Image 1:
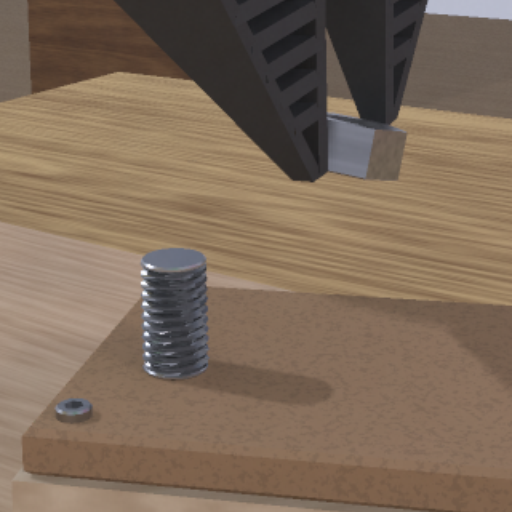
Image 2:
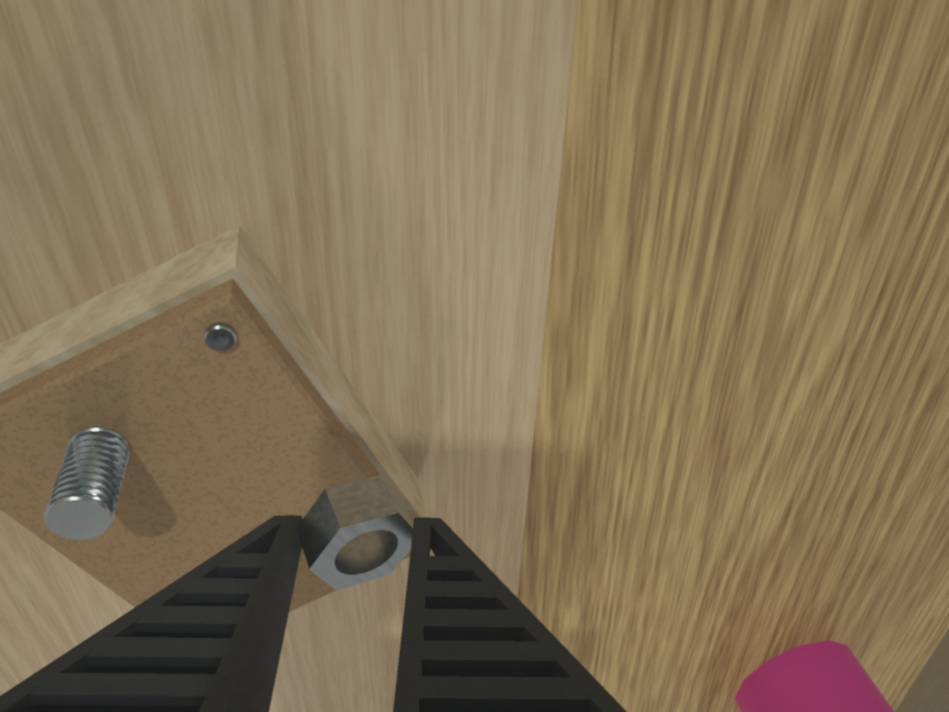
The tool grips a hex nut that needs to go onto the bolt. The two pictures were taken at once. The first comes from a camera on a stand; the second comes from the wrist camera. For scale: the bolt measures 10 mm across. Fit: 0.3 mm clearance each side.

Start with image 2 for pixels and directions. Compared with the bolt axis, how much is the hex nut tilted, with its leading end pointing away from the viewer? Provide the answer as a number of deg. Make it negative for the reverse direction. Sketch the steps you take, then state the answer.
Leading end at (350, 512)
10 mm back along its center line: (370, 560)
If it were straight, that would be at (355, 560)
The difference has a component of 1.4 px away from the viewer
At about 4.39 px/mm, that's 1.4 / 4.39 = 0.3 mm
Its rear end leans asin(0.3 / 10) = 2° that way, so its leading end points toward the viewer
So: -2
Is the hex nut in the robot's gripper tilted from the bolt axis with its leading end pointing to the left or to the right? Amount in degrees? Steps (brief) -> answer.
Leading end at (350, 512)
10 mm back along its center line: (370, 560)
If it were straight, that would be at (355, 560)
The difference has a component of 14.9 px to the right
At about 6.34 px/mm, that's 14.9 / 6.34 = 2.4 mm
Its rear end leans asin(2.4 / 10) = 14° that way, so its leading end points to the left
So: Left, 14°
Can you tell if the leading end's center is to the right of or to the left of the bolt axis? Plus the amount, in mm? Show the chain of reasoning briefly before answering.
Leading end at (350, 512), bolt at (78, 520)
Gap along the axis ≈ 4.4 mm
Pushed straight on, it lands at (348, 493)
Its miss has a component of 266.8 px to the right
Scale that way ≈ 6.42 px/mm
Offset = 266.8 / 6.42 = 41.6 mm
So: Right, 41.6 mm
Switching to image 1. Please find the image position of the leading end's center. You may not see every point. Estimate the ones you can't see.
(344, 169)
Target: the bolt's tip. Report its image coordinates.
(173, 257)
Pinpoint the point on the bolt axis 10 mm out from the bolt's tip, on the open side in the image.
(171, 192)
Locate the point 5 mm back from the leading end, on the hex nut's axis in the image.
(350, 141)
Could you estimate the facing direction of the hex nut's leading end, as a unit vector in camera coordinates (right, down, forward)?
[-0.19, 0.98, 0.04]
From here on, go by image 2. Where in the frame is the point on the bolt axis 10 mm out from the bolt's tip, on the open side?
(63, 571)
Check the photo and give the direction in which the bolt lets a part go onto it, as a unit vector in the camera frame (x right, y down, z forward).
[-0.22, -0.57, 0.79]
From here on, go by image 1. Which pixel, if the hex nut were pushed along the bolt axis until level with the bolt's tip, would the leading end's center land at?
(344, 194)
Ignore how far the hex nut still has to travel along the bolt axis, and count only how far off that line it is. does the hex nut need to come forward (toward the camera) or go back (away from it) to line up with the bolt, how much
forward, 32.3 mm
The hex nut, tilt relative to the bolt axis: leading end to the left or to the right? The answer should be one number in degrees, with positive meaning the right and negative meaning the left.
-12
